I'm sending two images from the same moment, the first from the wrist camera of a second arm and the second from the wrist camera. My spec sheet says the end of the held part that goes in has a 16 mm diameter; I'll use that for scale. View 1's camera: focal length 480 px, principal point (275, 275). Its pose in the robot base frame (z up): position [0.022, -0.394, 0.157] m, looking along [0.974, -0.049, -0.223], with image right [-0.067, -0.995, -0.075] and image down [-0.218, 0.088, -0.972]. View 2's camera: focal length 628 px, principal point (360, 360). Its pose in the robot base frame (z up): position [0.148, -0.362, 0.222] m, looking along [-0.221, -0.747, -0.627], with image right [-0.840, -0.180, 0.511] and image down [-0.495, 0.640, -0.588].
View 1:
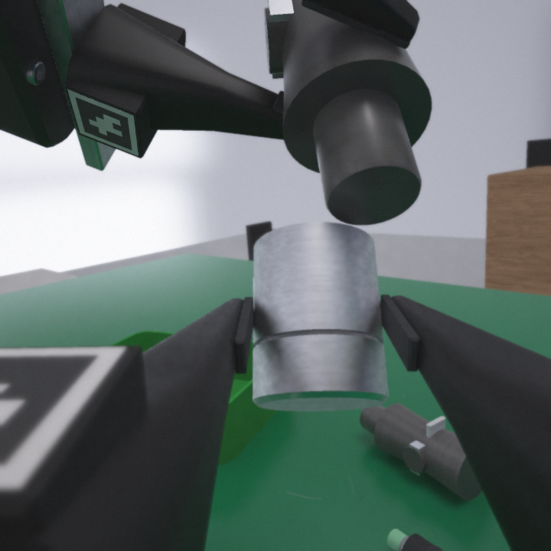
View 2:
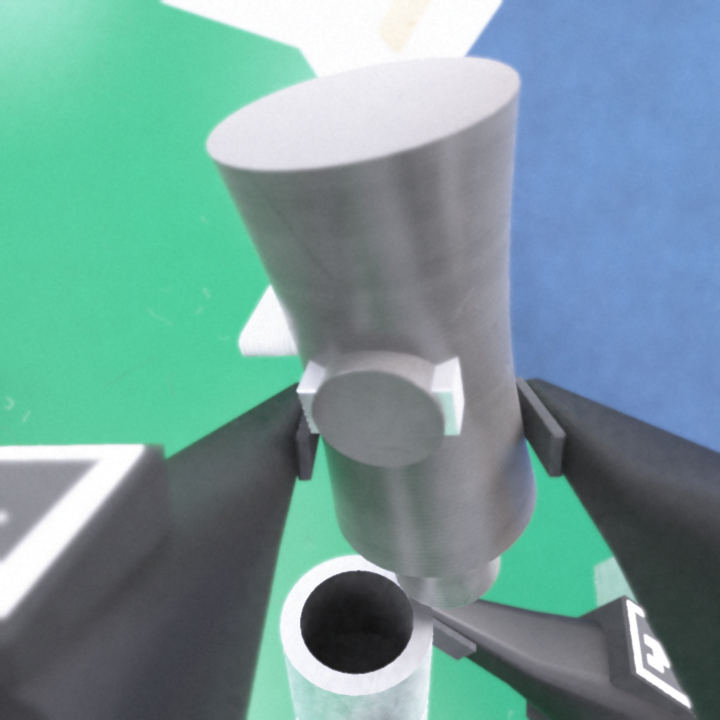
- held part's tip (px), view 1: (373, 198)
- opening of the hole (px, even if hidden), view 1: (313, 249)
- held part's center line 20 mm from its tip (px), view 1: (353, 114)
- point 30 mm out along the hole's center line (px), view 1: (307, 118)
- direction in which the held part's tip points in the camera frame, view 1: [0.08, 0.86, -0.50]
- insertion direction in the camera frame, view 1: [0.01, 0.93, -0.36]
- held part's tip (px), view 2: (446, 562)
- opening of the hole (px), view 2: (356, 618)
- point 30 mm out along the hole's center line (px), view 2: (349, 472)
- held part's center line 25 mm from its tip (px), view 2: (424, 447)
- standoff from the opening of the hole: 3.8 mm
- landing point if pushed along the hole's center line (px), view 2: (445, 577)
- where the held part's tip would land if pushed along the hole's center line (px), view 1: (375, 218)

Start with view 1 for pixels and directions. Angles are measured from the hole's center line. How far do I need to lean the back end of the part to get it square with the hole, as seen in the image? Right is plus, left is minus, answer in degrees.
6°

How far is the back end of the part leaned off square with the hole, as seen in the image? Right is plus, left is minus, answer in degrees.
-6°

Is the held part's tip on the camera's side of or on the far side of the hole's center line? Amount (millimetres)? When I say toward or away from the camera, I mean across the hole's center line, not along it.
10.5 mm to the camera's side

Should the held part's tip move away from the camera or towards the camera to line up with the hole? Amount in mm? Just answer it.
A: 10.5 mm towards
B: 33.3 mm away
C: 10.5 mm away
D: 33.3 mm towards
C

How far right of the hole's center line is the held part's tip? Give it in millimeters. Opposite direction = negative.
11.0

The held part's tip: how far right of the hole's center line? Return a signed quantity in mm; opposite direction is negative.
11.0

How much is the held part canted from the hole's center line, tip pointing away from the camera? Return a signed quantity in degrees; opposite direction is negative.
-8

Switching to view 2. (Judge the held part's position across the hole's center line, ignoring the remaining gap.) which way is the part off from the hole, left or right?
right

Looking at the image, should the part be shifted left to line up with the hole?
Yes
